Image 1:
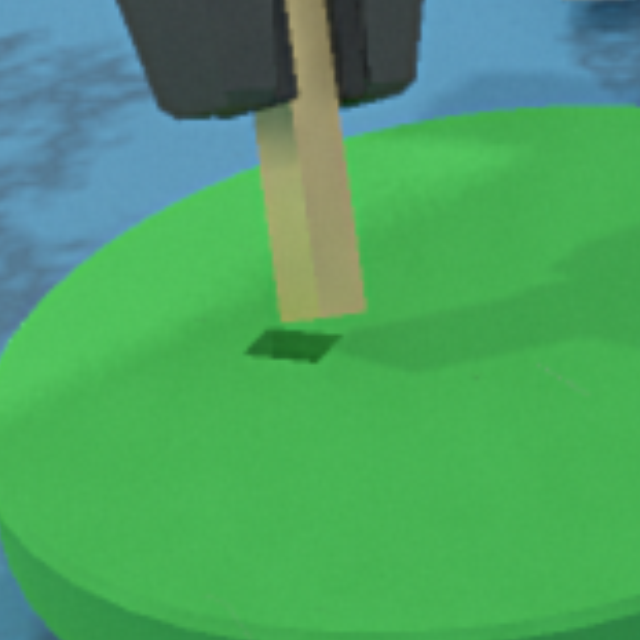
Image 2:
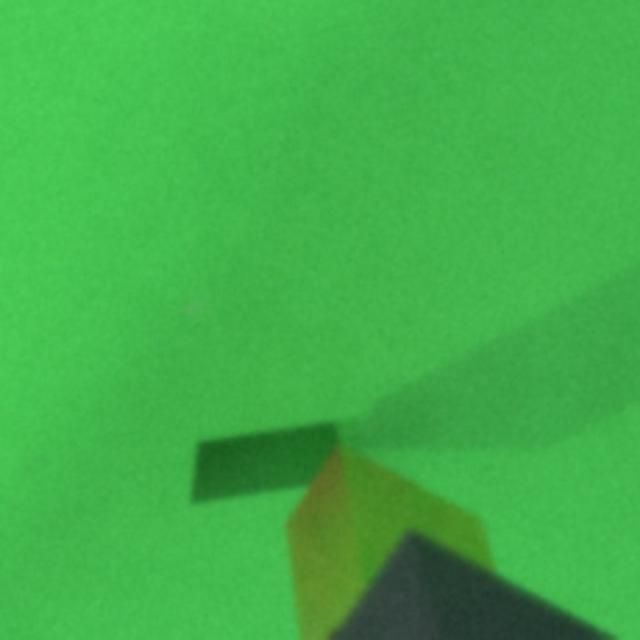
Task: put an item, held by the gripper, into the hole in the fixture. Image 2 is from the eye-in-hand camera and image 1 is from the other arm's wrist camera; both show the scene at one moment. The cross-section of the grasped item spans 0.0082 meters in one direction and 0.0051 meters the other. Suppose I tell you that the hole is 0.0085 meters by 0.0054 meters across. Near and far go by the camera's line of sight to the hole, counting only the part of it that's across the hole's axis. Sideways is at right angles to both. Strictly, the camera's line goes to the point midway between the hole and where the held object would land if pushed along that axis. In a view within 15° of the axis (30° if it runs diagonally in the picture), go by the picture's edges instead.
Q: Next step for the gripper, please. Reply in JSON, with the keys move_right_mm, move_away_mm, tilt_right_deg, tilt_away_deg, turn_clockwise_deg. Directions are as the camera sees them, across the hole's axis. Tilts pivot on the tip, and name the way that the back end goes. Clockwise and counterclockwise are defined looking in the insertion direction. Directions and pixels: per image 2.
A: {"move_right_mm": -4.1, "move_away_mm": -1.6, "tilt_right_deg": 5, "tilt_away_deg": 29, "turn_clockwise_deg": -30}
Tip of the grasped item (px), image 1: (323, 316)
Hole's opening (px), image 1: (292, 345)
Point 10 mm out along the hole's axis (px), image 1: (274, 261)
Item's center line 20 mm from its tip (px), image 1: (296, 121)
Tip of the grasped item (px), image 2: (383, 520)
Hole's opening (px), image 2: (276, 461)
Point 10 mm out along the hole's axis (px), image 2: (330, 637)
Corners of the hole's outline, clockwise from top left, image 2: (197, 441), (364, 416), (351, 479), (189, 504)
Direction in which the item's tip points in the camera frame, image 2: [0.00, -0.29, 0.96]
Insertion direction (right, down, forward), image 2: [-0.21, -0.67, 0.71]
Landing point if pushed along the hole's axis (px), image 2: (360, 451)
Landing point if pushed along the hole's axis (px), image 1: (330, 350)
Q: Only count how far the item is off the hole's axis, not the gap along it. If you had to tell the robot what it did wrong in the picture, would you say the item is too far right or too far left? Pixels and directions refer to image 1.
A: I'd say it's too far right.
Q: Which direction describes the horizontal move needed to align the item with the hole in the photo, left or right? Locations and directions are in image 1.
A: Left
